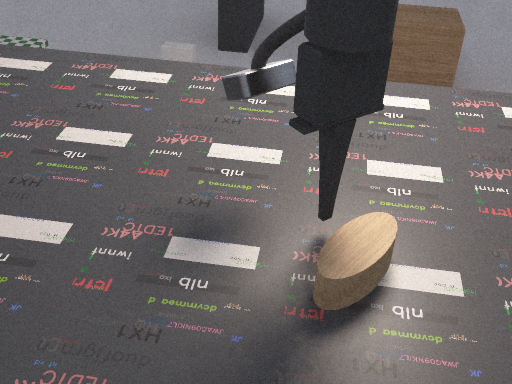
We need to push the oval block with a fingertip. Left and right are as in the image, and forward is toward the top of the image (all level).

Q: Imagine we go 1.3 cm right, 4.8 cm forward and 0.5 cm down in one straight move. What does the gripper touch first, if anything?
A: Nothing
